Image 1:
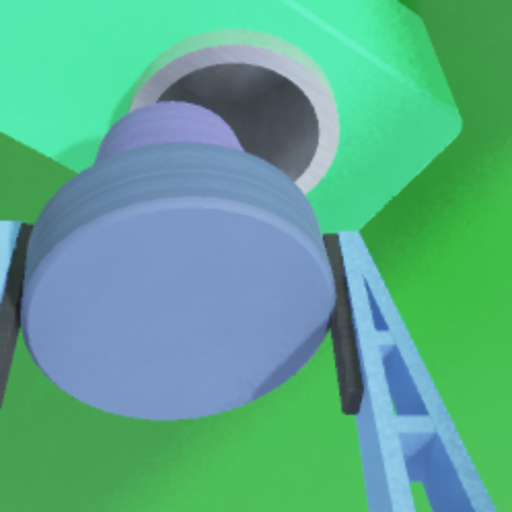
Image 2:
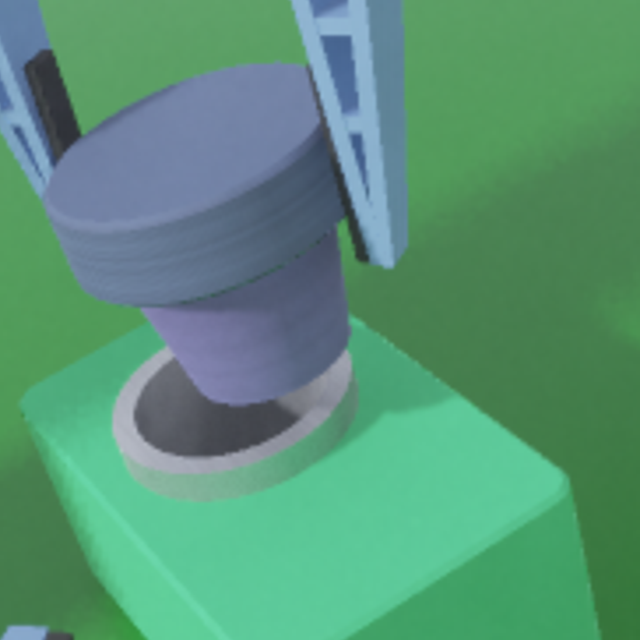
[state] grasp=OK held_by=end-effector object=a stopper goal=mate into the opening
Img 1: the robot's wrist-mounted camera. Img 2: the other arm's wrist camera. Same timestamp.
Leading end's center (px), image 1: [169, 161]
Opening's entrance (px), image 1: [233, 137]
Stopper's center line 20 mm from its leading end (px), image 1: [175, 240]
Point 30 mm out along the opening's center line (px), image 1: [237, 250]
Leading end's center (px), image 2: [272, 352]
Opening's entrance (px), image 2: [230, 390]
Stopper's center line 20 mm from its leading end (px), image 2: [227, 240]
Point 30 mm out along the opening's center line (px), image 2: [176, 229]
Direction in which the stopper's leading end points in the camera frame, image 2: [0.23, 0.76, 0.60]
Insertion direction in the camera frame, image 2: [0.15, 0.76, 0.64]
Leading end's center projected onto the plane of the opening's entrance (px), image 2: [288, 403]
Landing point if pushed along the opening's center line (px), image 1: [171, 128]
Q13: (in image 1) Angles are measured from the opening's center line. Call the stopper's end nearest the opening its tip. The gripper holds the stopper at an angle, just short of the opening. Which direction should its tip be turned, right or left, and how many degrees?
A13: Right, 5.0 degrees
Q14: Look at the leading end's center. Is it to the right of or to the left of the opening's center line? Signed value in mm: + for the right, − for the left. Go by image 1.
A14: -11
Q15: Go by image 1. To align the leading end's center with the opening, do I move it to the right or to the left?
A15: Right
